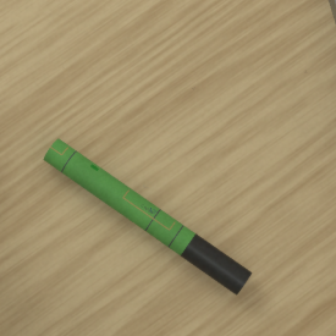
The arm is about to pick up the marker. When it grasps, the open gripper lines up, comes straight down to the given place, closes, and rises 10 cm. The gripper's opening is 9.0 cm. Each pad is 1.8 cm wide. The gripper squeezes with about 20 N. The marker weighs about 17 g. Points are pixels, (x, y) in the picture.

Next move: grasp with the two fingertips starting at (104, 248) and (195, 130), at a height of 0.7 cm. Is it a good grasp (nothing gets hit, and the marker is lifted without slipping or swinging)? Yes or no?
Yes
